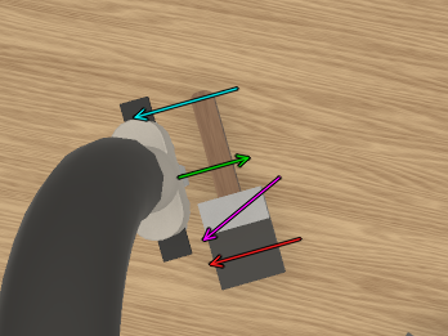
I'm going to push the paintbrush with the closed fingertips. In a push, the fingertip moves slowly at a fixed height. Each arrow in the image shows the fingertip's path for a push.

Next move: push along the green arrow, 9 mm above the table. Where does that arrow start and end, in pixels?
From (178, 177) to (248, 157)

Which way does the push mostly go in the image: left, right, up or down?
right

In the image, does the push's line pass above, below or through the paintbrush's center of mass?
Above it

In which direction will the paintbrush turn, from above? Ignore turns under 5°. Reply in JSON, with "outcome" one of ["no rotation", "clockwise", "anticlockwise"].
{"outcome": "clockwise"}
